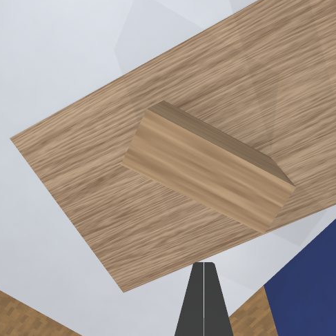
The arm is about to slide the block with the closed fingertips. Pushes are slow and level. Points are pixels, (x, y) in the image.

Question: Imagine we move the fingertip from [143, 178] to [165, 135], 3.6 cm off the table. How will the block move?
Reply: It slides, and turns clockwise by about 20° (seen from above).

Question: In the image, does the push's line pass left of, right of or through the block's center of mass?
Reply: Left of it

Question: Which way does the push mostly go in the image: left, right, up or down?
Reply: up
